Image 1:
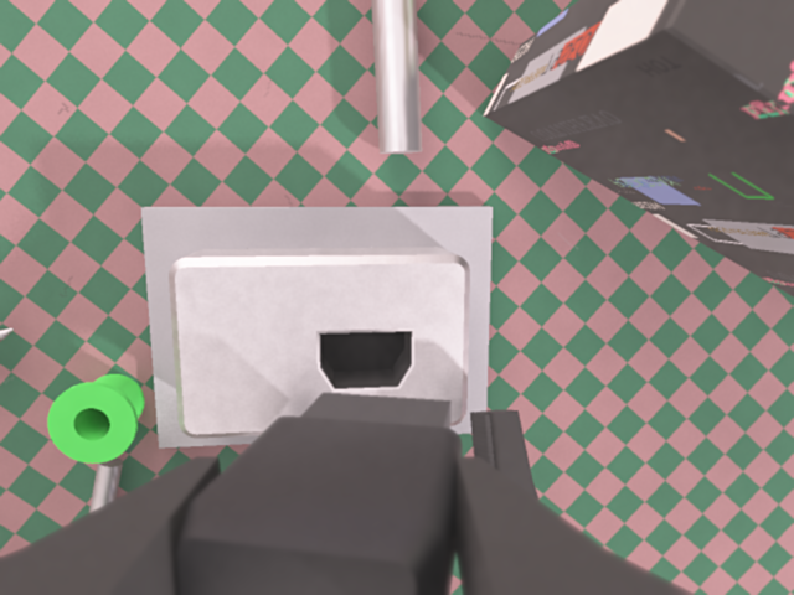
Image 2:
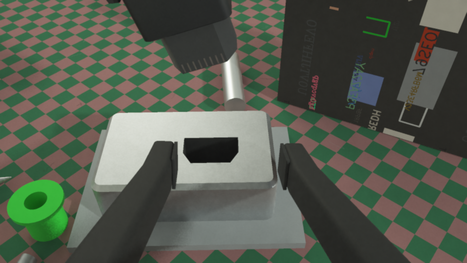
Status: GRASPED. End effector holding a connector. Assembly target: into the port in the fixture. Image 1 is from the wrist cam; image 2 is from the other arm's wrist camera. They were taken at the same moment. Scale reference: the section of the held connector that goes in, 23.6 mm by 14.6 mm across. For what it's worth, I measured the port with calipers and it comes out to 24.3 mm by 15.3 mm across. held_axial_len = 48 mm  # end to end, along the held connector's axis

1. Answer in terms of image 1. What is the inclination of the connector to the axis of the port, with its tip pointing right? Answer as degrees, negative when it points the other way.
17
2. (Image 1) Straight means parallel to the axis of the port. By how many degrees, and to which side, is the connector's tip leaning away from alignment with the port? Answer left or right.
17 degrees, right
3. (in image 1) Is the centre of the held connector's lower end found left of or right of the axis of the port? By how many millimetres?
Right, 0.3 mm
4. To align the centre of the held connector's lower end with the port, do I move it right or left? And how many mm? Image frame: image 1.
Left, 0.3 mm
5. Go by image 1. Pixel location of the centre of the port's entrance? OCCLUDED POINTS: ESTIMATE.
[366, 360]
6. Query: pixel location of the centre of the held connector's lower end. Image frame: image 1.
[386, 433]
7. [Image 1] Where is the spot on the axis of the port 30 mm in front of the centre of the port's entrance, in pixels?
[375, 399]
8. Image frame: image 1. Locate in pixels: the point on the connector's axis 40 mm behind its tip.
[316, 570]
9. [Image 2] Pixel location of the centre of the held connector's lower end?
[205, 56]
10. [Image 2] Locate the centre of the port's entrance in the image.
[210, 149]
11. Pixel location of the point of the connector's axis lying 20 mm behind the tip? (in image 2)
[184, 7]
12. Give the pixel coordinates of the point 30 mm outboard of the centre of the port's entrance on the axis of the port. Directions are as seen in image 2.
[207, 96]
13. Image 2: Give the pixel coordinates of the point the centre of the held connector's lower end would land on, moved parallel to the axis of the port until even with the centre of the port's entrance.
[211, 149]
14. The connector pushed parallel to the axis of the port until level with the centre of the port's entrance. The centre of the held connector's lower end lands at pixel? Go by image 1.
[367, 360]
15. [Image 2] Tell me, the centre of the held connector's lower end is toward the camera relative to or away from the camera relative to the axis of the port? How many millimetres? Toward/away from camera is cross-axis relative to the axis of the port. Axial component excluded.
Away, 0.1 mm
